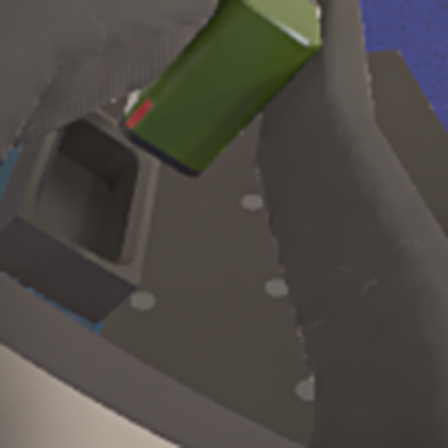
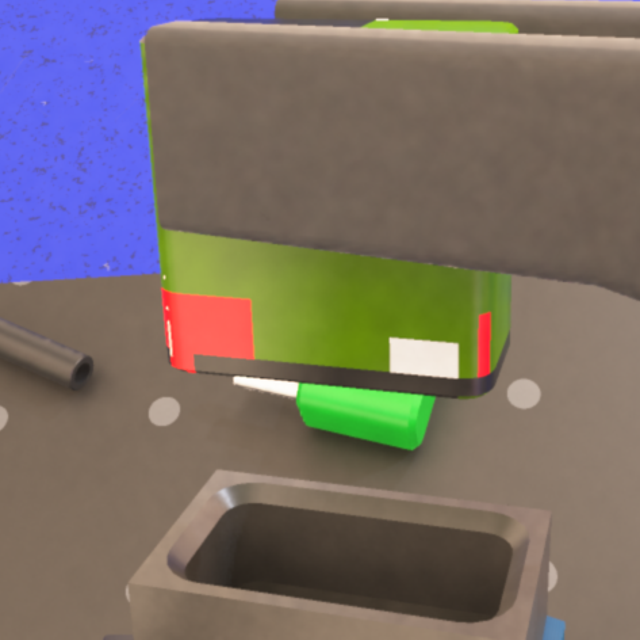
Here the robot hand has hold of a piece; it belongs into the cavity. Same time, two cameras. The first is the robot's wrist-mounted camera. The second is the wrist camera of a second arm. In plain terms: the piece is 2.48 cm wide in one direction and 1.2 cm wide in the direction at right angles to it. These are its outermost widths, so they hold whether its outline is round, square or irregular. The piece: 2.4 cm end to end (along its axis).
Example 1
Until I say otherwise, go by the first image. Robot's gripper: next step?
It's lined up and straight, so push it straight in.
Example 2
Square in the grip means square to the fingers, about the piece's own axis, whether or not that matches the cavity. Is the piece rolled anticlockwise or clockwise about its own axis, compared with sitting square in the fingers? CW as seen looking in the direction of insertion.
anticlockwise
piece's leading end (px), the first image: [166, 104]
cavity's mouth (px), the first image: [97, 179]
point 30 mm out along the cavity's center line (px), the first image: [226, 40]
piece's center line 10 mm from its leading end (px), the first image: [211, 54]
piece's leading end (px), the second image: [341, 354]
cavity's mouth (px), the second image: [350, 545]
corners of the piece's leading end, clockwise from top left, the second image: [158, 371], [220, 312], [513, 337], [489, 404]
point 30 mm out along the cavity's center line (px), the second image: [340, 187]
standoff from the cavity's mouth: 17 mm
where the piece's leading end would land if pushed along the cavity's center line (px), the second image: [346, 544]
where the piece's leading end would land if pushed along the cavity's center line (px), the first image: [98, 178]
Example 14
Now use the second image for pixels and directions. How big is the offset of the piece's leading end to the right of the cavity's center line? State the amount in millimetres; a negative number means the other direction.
0
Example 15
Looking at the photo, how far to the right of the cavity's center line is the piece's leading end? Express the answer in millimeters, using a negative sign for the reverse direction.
0
